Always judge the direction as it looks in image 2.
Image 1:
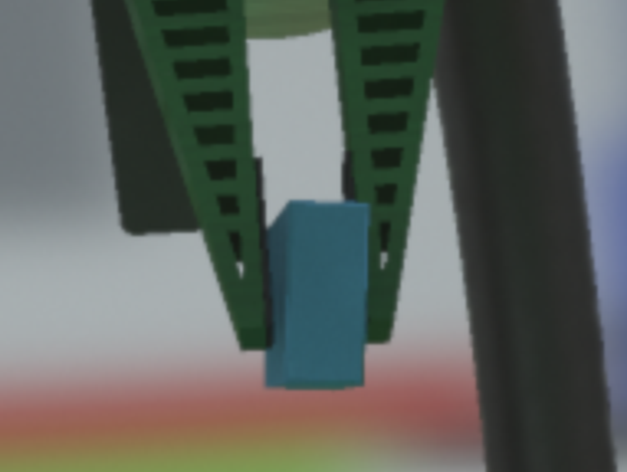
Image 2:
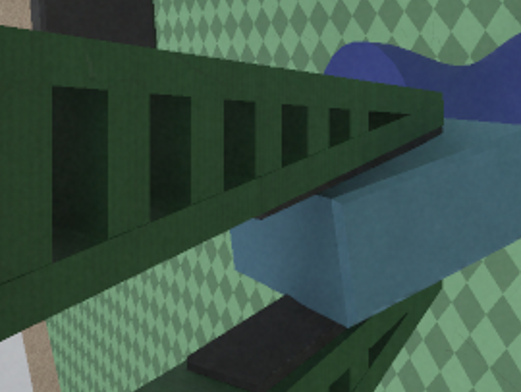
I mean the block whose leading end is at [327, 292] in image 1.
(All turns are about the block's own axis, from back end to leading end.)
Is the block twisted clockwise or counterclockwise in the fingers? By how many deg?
Counterclockwise, 5°

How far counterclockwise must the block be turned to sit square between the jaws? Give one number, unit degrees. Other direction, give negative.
-5
